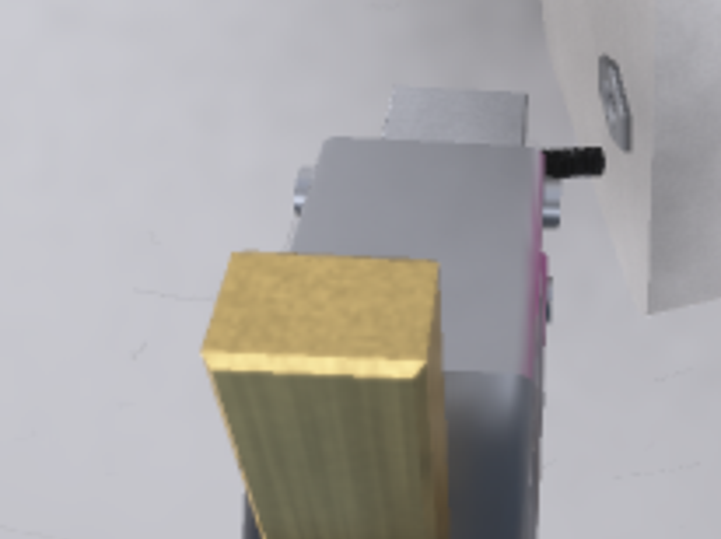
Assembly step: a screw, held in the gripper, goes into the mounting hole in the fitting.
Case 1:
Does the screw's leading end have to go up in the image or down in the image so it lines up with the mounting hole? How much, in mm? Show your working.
Tip at [600, 161], mounting hole at [609, 103]
Gap along the axis ≈ 3.8 mm
Pushed straight in, it lands at [629, 155]
Its miss has a component of 54.2 px down in the image
Scale that way ≈ 7.69 px/mm
Offset = 54.2 / 7.69 = 7.0 mm
Answer: 7.0 mm up
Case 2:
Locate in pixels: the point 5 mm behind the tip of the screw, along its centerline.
[562, 163]
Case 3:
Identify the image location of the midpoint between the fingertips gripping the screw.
[461, 146]
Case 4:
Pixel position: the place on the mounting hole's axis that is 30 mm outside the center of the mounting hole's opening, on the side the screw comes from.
[386, 149]
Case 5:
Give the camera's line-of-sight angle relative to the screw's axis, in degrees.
71
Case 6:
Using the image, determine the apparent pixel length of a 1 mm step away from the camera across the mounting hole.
1.4
